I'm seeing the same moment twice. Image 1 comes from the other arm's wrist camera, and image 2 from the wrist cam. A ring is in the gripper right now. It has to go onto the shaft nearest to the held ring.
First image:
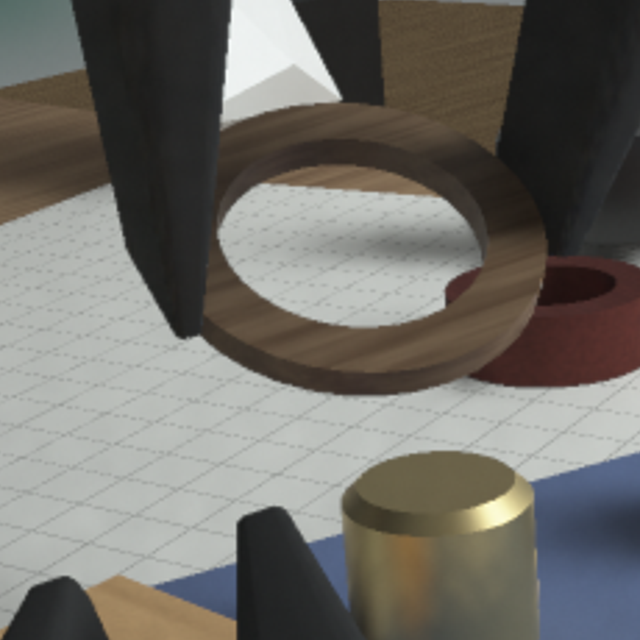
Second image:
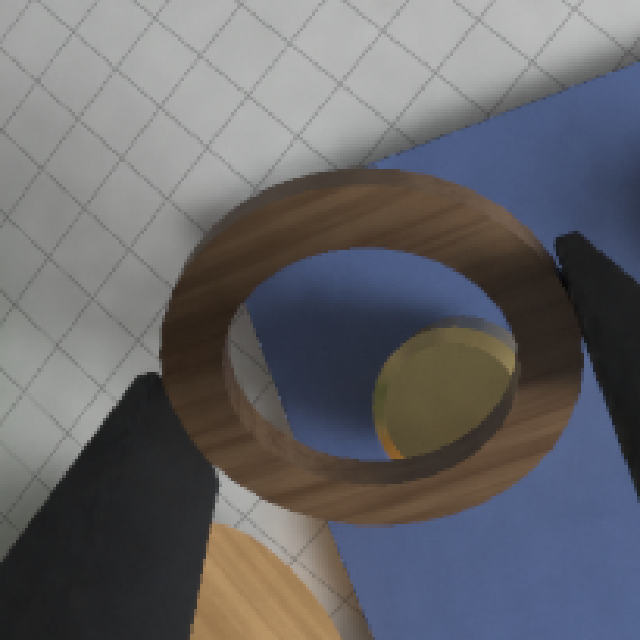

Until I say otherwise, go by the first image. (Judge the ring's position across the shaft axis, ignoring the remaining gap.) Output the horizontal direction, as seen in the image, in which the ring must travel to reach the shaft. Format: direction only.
right

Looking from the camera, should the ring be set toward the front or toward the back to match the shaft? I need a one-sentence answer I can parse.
It should be set toward the front.

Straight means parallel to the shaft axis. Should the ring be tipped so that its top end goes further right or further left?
left

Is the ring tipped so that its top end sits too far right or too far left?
right

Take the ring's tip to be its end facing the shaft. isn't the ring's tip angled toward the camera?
no

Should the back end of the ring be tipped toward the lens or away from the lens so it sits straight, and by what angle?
Away from the lens, 28.6°
